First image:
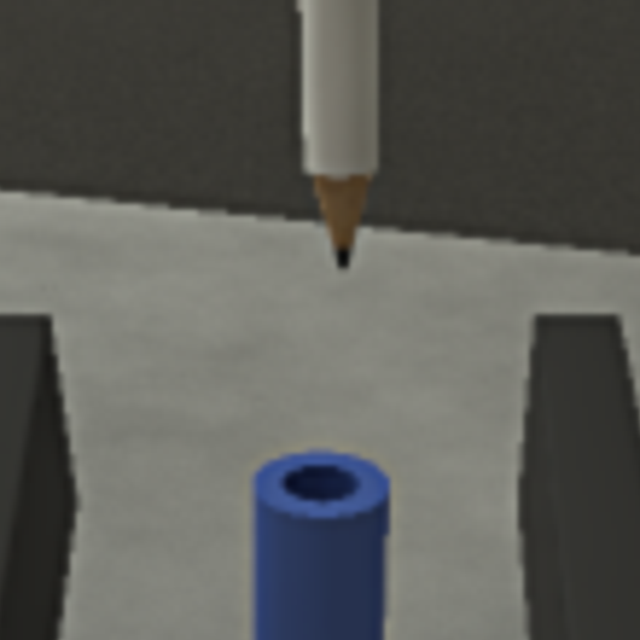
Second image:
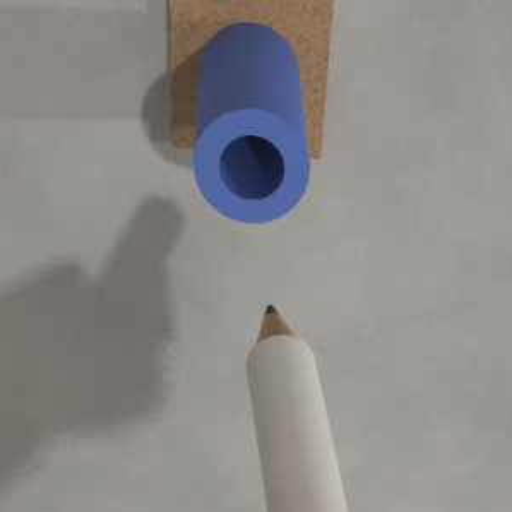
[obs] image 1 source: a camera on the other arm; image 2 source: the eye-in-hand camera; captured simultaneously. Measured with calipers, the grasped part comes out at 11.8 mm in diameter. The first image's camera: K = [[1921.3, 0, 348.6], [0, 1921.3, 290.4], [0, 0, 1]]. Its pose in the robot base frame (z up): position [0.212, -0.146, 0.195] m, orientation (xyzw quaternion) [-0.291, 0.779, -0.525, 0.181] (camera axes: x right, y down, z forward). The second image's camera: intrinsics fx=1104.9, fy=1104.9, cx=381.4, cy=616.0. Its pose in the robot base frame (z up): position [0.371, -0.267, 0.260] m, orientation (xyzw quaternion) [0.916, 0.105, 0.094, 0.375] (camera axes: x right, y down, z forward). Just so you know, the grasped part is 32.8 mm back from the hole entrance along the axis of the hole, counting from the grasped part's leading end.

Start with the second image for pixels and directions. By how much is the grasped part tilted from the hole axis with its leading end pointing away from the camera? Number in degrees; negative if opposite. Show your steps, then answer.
If it were straight, the grasped part would be seen about 29° from end-on
It's seen about 34° from end-on
Its back end leans 34 - 29 = 5° away from the camera, so its leading end points towards the camera
So: -5

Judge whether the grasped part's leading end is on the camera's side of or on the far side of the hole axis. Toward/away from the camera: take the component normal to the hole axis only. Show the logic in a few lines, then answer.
The second image: leading end at x=270, y=307, hole at x=251, y=168
The first image: leading end at x=343, y=270, hole at x=321, y=483
Let g be the gap along the axis, d the offset away from the second image's camera, and s the offset to the right in the second image
s ≈ 2.5 mm
In the second image it looks 23.1 mm out along the axis: 0.39 g + 0.92 d - 0.01 s = 23.1
In the first image it looks 34.1 mm out along the axis: 0.88 g + 0.42 d + 0.22 s = 34.1
Solving: g = 32.8 mm, d = 11.3 mm
So: far side

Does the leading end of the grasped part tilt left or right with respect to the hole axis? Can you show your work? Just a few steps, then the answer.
Leading end at x=270, y=307
50 mm back along its center line: x=305, y=497
If it were straight, that would be at x=277, y=480
The difference has a component of 27.2 px right
At about 6.72 px/mm, that's 27.2 / 6.72 = 4.0 mm
Its back end leans asin(4.0 / 50) = 5° that way, so its leading end points left
So: left
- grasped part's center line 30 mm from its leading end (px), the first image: x=340, y=85
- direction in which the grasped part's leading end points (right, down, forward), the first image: [0.02, 0.96, 0.29]
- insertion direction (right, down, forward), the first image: [-0.02, 0.92, 0.38]
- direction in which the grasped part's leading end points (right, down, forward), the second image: [-0.17, -0.75, 0.64]
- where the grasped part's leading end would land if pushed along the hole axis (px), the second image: x=266, y=223
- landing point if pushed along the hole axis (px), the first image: x=339, y=452

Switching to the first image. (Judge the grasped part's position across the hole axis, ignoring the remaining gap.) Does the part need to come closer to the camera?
Yes.

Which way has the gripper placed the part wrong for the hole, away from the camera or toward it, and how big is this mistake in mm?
Away from the camera, 11.1 mm.
